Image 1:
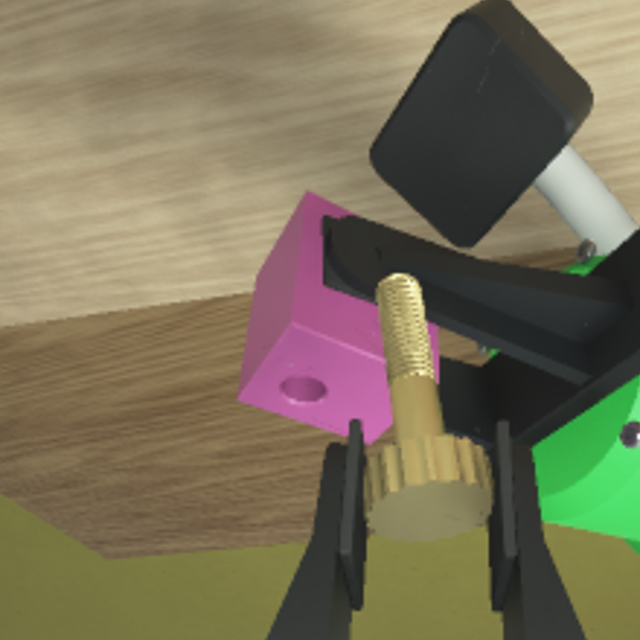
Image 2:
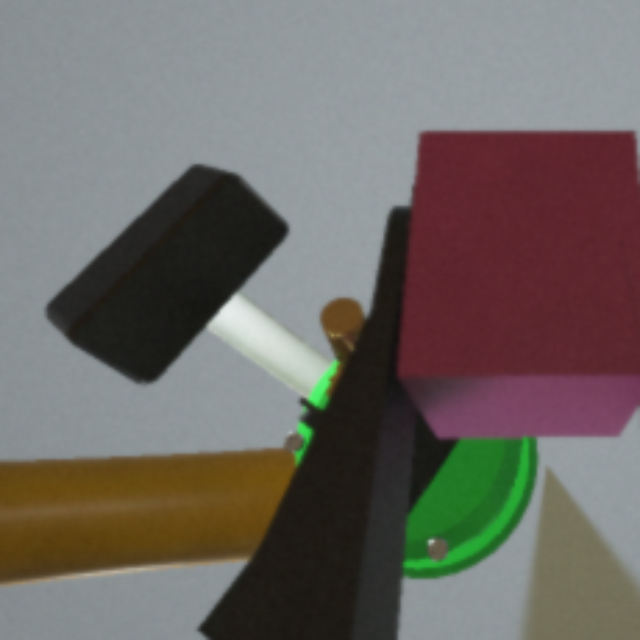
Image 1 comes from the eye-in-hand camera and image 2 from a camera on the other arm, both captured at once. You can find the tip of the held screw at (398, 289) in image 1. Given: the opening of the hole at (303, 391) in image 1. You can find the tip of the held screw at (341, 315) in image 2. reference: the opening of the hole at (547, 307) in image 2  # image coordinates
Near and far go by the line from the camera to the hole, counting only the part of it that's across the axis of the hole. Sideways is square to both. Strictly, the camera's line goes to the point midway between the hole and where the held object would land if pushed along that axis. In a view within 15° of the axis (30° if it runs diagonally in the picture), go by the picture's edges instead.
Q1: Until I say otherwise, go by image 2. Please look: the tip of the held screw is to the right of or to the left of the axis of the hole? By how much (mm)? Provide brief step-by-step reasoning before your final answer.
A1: Tip at (341, 315), hole at (547, 307)
Gap along the axis ≈ 0.5 mm
Pushed straight in, it lands at (340, 314)
Its miss has a component of 198.4 px left
Scale that way ≈ 7.48 px/mm
Offset = 198.4 / 7.48 = 26.5 mm
Answer: Left, 26.5 mm
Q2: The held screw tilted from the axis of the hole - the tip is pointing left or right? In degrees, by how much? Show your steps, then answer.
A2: Tip at (341, 315)
10 mm back along its center line: (353, 345)
If it were straight, that would be at (358, 339)
The difference has a component of 6.9 px left
At about 6.97 px/mm, that's 6.9 / 6.97 = 1.0 mm
Its back end leans asin(1.0 / 10) = 6° that way, so its tip points right
Answer: Right, 6°
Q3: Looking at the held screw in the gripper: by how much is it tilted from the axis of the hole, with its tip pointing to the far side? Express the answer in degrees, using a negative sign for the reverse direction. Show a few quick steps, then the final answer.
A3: Tip at (341, 315)
10 mm back along its center line: (353, 345)
If it were straight, that would be at (358, 339)
The difference has a component of 4.3 px to the near side
At about 6.28 px/mm, that's 4.3 / 6.28 = 0.7 mm
Its back end leans asin(0.7 / 10) = 4° that way, so its tip points to the far side
Answer: 4
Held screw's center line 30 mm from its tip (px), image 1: (427, 485)
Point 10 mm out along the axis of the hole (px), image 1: (298, 443)
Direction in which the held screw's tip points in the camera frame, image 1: [-0.12, -0.86, 0.50]
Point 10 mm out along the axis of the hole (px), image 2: (545, 331)
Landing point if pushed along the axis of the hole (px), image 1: (398, 286)
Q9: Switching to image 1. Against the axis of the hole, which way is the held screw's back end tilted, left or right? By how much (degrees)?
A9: Right, 7°
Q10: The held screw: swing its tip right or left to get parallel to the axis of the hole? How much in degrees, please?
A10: Right, 7°
